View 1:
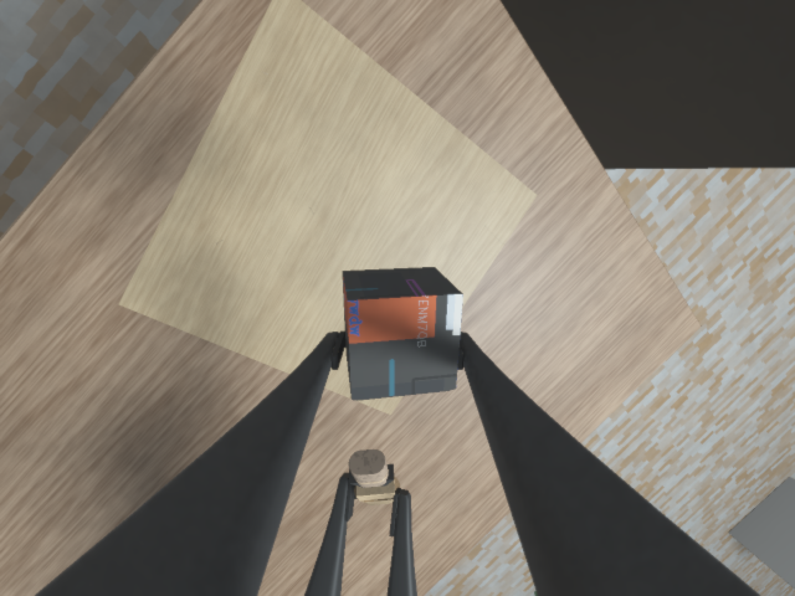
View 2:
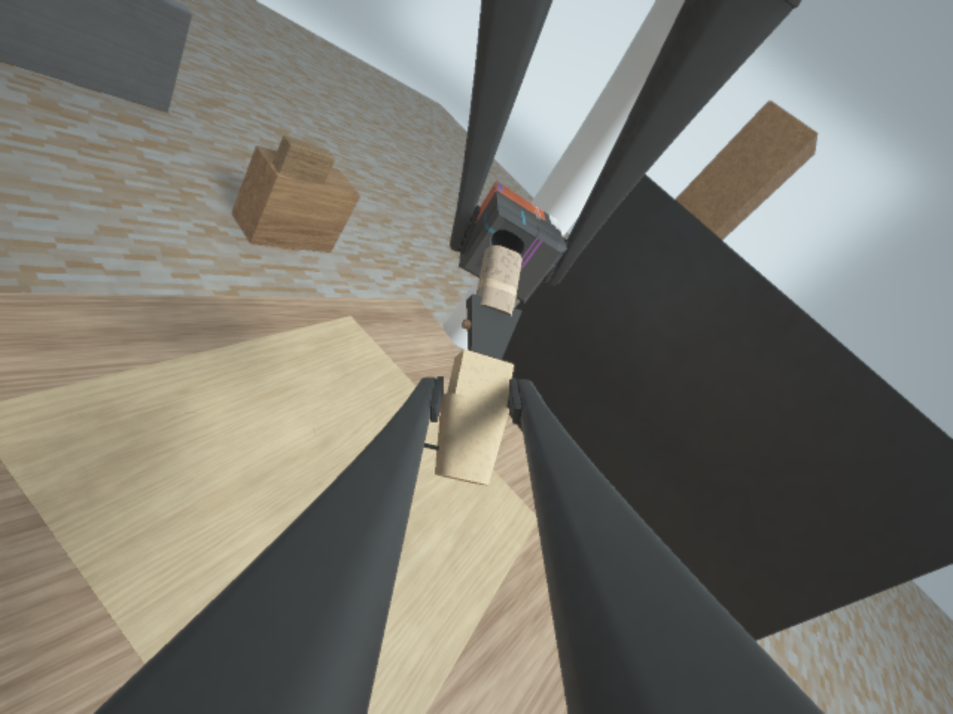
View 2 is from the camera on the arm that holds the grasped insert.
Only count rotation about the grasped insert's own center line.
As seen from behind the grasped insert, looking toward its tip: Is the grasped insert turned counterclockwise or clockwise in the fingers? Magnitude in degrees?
Clockwise, 21 degrees
